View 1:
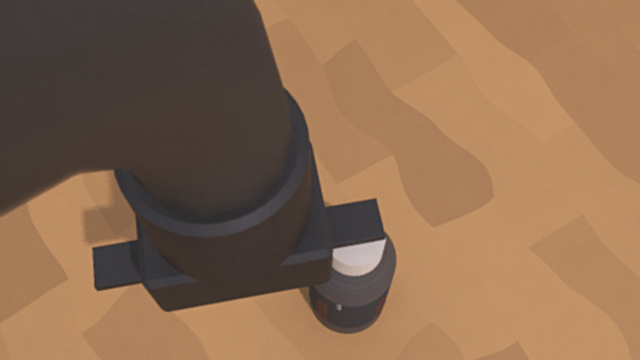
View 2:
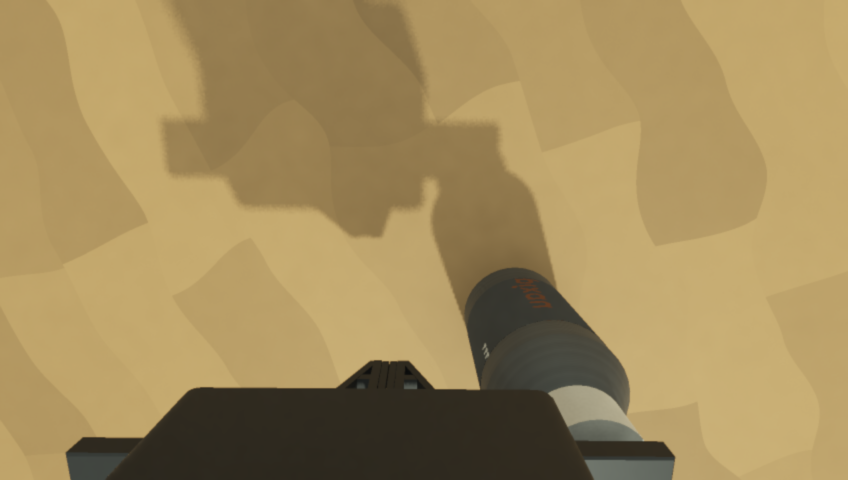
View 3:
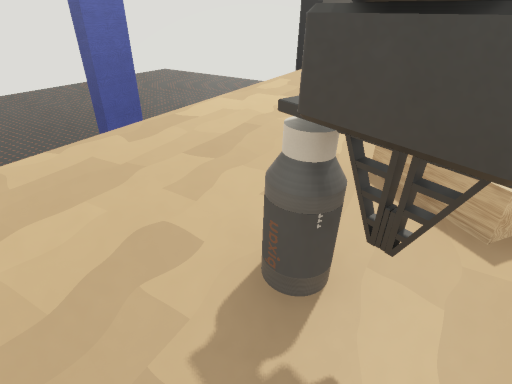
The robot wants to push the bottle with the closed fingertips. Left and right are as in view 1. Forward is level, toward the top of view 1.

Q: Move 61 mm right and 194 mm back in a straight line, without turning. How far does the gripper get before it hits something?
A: All the way
